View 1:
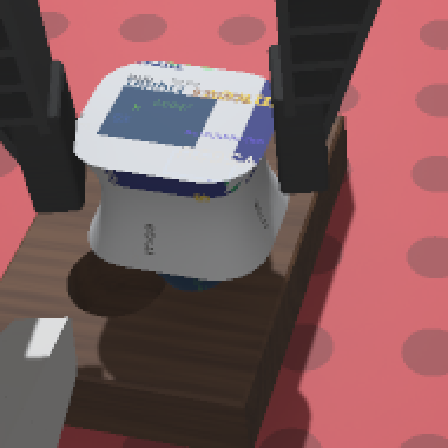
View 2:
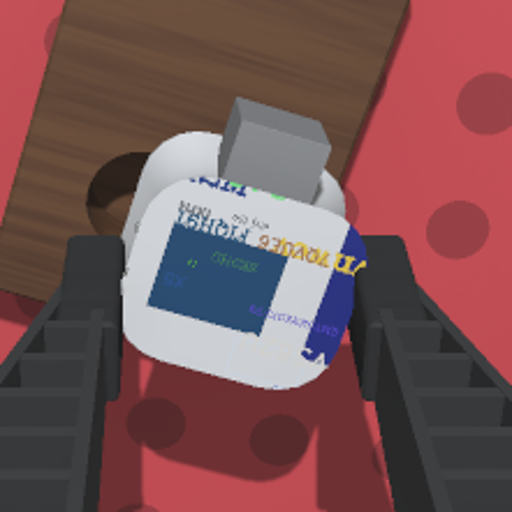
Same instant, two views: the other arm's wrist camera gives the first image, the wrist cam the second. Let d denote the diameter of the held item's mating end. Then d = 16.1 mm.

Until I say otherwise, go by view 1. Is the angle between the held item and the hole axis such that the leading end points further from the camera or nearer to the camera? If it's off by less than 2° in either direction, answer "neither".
neither

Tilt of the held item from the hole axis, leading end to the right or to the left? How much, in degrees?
Left, 1°
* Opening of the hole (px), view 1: (117, 278)
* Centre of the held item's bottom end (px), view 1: (195, 267)
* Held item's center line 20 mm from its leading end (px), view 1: (186, 186)
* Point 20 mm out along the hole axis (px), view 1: (101, 200)
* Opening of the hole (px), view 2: (141, 203)
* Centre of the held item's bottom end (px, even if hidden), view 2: (227, 203)
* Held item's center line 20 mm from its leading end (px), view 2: (235, 247)
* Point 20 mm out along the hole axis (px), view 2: (137, 250)
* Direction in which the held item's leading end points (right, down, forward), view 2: [-0.02, -0.34, 0.94]
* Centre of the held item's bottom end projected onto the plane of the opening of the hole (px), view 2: (227, 201)
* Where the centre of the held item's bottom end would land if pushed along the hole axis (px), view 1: (196, 270)

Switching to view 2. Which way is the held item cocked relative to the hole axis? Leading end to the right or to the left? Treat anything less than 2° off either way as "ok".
ok

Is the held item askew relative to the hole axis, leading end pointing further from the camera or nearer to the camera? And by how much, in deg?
Further, 1°

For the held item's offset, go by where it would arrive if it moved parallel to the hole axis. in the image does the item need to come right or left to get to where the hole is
left

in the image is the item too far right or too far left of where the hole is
too far right
